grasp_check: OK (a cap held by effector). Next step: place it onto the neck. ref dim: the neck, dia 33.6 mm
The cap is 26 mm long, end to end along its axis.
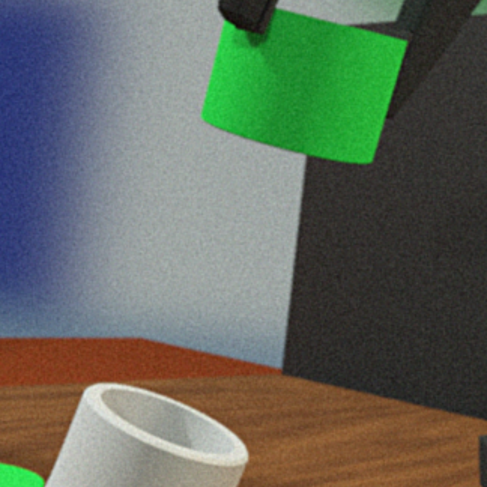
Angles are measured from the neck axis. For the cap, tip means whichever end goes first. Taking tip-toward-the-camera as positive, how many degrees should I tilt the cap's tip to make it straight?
10 degrees
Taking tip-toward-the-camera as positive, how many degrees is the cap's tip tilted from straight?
-10 degrees
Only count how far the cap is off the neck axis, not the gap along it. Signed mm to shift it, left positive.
0.8 mm
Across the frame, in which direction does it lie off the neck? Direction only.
right
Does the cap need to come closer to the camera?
Yes.
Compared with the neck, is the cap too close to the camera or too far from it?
Too far
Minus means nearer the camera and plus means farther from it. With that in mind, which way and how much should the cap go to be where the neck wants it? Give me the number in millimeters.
-33.5 mm
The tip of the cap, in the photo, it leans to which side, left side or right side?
right
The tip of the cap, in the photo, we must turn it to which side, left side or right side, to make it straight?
left
